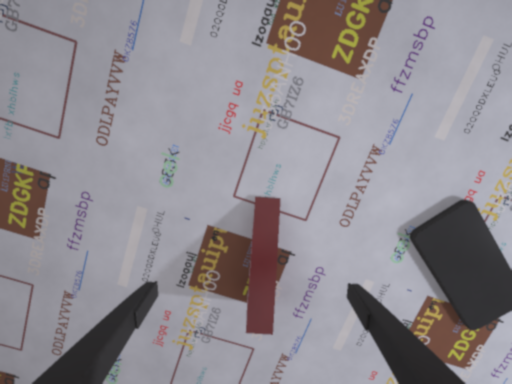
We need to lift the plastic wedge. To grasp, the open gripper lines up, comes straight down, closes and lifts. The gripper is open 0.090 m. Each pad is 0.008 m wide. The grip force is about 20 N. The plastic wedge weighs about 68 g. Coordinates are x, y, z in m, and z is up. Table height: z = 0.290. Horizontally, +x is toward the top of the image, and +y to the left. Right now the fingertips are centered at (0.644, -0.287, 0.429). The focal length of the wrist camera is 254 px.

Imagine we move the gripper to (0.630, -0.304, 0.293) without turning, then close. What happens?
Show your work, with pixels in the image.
Open fingertips: (225, 223) and (314, 224)
Their height above the table: 0.003 m
Way in: clear.
The fingers overlap it by 0.011 m from their tips.
Width at the pads: 0.025 m
Once gripped, the pads press on it about 5° from head-on.
Weight: about 68 g
Center of mass: (262, 275), 0.050 m horizontally from the middle of where it's gripped
The pads can hold that.
Answer: It's held firmly, and lifts cleanly.
